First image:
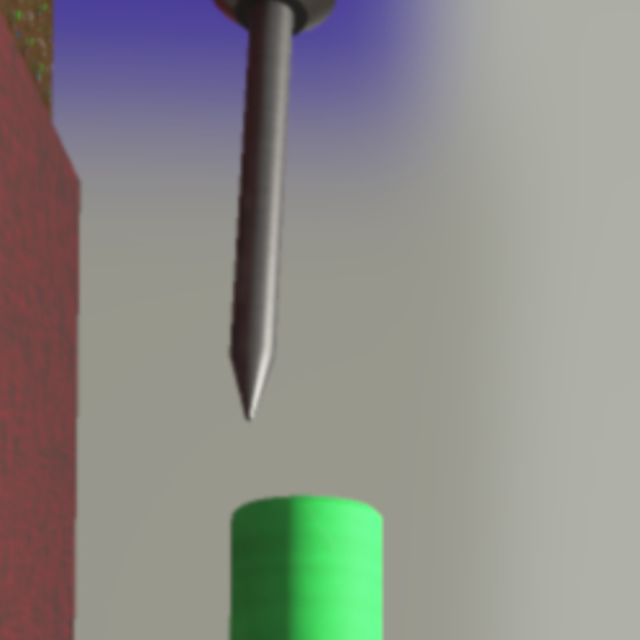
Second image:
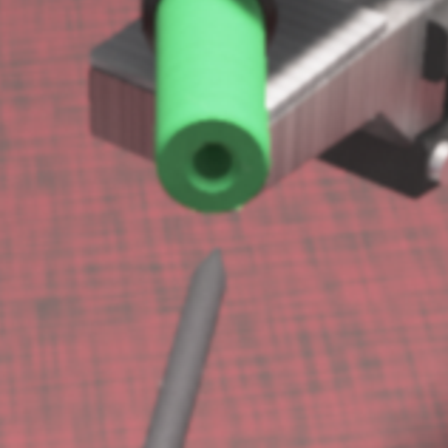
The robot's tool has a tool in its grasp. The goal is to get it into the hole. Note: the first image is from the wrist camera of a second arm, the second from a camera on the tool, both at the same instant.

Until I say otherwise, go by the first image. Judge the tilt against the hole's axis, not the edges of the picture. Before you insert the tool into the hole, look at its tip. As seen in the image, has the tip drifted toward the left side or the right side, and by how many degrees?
The left side, 2 degrees
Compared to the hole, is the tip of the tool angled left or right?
Left.
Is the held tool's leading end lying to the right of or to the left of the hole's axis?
left
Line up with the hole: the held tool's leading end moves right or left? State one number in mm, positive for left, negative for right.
-4
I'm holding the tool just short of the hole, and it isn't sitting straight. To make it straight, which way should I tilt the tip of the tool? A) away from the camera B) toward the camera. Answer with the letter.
A
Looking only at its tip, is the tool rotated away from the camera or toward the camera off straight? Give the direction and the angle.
Toward the camera, 10°
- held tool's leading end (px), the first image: [248, 419]
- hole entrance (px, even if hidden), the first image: [306, 513]
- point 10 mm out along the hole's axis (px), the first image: [307, 371]
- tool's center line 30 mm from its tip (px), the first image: [269, 48]
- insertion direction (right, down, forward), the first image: [0.00, 0.99, -0.12]
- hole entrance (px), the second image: [212, 166]
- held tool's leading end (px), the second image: [218, 248]
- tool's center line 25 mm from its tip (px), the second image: [169, 425]
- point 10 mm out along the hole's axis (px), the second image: [214, 232]
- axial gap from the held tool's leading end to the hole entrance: 6 mm
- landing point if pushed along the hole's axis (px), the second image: [216, 205]
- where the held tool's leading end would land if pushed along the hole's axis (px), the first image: [247, 511]
